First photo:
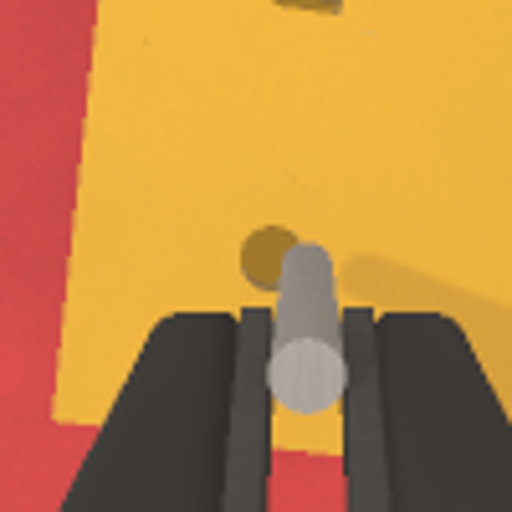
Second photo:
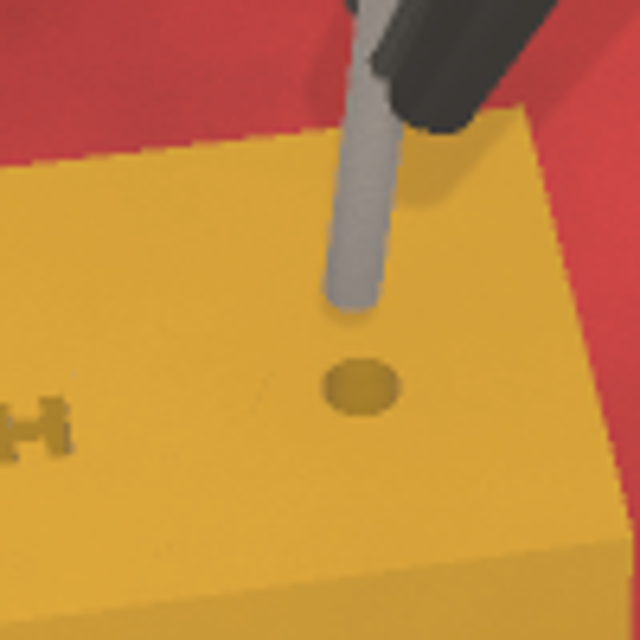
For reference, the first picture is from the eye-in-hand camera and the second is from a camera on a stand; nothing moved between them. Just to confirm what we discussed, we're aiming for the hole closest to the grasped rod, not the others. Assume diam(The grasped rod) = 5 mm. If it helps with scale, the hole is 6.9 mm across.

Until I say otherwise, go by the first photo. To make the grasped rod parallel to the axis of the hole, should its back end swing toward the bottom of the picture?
No
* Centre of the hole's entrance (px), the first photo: (272, 259)
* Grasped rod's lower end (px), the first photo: (307, 267)
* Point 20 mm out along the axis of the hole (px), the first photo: (284, 276)
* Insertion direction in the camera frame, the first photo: [-0.08, -0.19, 0.98]
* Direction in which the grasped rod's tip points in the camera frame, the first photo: [0.00, -0.26, 0.97]
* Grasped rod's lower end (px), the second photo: (351, 289)
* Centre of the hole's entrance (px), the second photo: (361, 387)
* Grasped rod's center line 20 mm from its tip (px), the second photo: (371, 138)
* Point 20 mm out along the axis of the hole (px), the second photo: (359, 230)
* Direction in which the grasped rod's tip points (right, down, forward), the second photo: [-0.16, 0.65, 0.74]
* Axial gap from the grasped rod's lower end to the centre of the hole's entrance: 10 mm
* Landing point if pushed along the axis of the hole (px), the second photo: (352, 363)
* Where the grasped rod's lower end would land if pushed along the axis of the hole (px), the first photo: (299, 260)
